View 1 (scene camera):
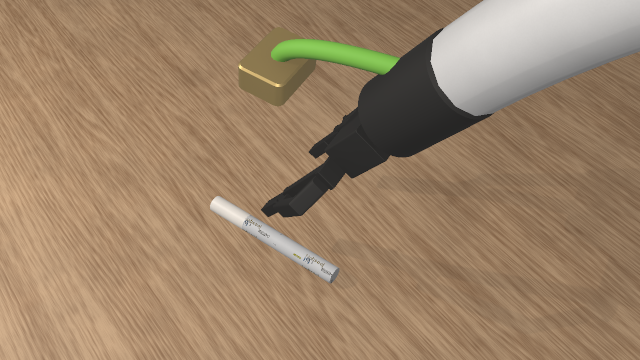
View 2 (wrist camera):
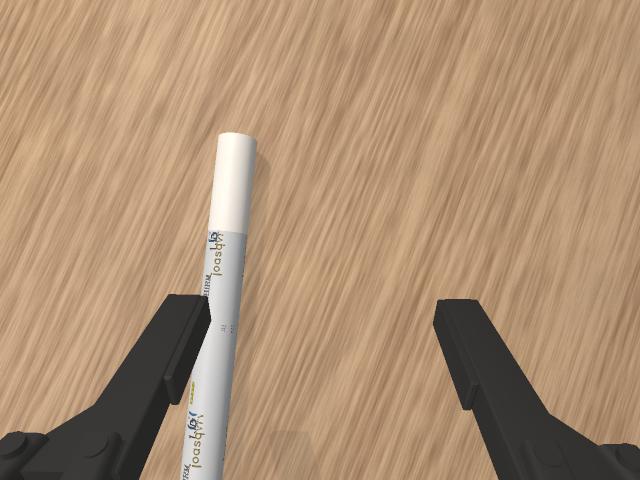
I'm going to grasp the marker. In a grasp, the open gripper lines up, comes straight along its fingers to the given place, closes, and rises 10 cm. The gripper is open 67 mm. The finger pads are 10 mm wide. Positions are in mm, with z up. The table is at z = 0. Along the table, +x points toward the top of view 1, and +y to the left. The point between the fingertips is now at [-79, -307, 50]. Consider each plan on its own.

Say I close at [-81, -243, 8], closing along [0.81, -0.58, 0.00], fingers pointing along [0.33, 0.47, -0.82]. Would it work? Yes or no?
Yes

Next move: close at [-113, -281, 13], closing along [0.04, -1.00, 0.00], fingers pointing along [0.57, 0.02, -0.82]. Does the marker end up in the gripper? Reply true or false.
false

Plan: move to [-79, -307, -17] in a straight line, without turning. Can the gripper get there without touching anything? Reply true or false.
false

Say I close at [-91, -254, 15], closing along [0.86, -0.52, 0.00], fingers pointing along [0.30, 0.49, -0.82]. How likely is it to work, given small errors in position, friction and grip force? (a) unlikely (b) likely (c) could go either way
c

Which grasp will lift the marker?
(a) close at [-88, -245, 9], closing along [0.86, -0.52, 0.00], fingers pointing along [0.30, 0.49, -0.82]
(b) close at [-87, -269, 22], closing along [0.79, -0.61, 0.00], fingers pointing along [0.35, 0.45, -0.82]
(a)

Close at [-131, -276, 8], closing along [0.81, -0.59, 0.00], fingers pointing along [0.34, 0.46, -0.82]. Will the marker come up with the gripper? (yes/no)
yes

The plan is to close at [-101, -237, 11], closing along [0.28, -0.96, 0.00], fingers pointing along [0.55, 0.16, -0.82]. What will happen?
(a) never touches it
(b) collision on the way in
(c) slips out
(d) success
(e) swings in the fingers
b

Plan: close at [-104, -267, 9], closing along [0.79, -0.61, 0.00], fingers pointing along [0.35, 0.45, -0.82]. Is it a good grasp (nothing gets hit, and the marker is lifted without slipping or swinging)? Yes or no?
Yes

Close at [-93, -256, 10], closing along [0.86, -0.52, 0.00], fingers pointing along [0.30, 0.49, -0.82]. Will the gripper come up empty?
No
